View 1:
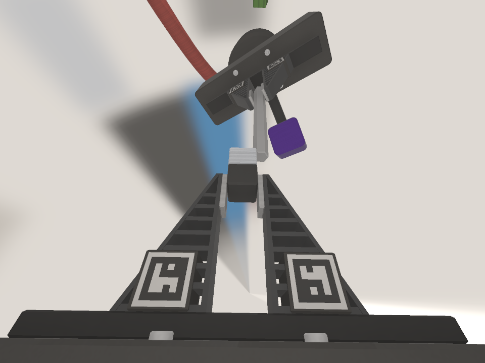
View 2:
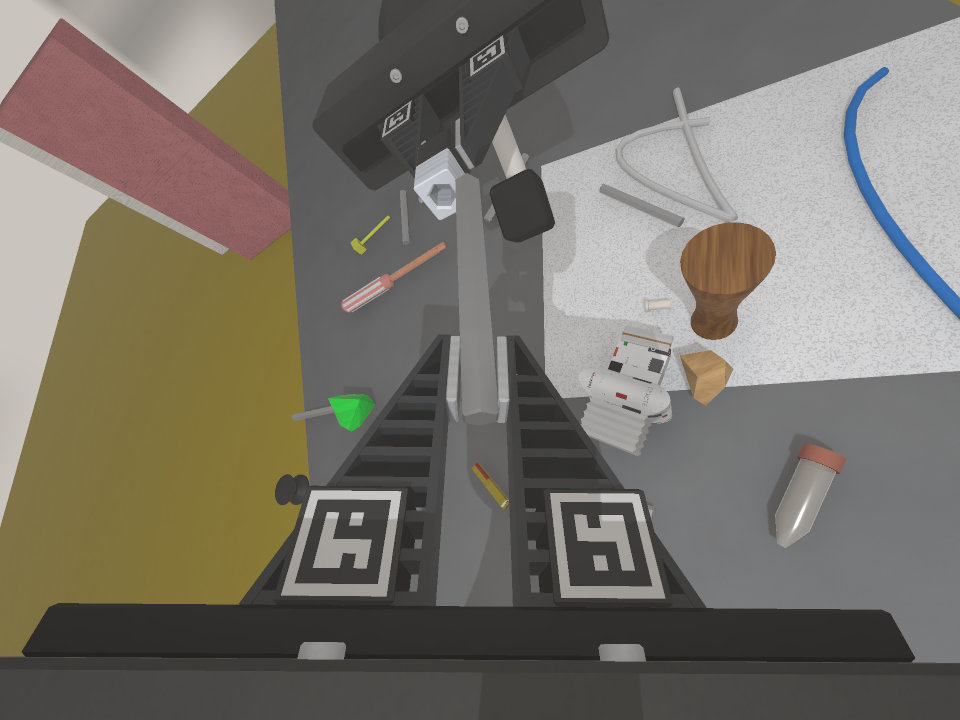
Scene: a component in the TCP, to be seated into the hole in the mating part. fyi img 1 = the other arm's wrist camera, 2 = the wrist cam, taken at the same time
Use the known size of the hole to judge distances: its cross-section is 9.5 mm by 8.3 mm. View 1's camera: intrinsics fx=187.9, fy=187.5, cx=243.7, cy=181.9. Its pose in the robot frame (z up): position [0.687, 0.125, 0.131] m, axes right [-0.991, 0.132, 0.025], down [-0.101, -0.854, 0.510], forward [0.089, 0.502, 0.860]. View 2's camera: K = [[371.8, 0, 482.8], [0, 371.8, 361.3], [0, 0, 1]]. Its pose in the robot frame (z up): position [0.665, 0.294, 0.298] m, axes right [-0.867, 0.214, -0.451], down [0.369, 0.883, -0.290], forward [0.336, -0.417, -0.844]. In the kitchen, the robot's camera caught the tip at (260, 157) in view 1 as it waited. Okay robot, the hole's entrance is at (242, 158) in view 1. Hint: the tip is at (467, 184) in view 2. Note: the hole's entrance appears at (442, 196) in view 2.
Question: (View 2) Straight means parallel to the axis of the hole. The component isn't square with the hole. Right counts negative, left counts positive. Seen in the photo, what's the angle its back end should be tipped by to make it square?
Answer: 2°
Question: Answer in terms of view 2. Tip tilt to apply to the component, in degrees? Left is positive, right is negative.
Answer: -2°
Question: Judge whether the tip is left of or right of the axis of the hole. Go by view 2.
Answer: Right
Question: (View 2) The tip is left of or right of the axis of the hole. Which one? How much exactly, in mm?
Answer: Right, 8.0 mm
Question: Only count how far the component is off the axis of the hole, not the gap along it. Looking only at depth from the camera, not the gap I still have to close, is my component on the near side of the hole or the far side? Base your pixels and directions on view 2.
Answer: It's on the near side.
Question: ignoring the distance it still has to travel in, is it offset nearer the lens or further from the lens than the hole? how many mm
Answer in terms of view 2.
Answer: nearer the lens, 5.9 mm
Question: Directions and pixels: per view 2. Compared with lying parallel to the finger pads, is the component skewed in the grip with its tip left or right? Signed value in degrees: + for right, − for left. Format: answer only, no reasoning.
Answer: -4
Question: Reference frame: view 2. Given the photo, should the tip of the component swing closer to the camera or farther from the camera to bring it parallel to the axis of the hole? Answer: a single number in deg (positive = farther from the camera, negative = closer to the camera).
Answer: -1
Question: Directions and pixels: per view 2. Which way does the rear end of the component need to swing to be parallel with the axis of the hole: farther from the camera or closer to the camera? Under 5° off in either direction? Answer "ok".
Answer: ok
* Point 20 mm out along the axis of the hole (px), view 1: (243, 136)
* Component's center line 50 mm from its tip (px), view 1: (259, 110)
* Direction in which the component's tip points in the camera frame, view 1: [-0.04, 0.76, -0.64]
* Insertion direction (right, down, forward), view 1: [-0.01, 0.77, -0.64]
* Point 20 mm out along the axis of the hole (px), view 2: (441, 237)
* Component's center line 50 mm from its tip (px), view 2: (473, 302)
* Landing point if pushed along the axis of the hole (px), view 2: (467, 182)
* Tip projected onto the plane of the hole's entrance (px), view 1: (260, 158)
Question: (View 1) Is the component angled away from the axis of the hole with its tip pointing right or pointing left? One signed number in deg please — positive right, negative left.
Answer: -2
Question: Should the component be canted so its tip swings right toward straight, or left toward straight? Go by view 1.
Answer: Right
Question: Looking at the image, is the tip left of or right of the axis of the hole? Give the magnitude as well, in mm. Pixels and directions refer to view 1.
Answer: Right, 9.9 mm
